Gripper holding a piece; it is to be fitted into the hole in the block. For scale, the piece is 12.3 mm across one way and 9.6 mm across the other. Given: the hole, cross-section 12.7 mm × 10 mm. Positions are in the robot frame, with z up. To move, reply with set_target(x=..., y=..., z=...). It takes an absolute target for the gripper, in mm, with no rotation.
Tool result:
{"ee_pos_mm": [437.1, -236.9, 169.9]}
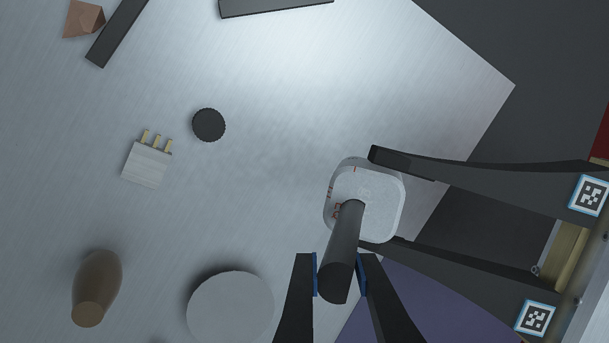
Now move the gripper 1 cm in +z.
set_target(x=437.1, y=-236.9, z=179.9)
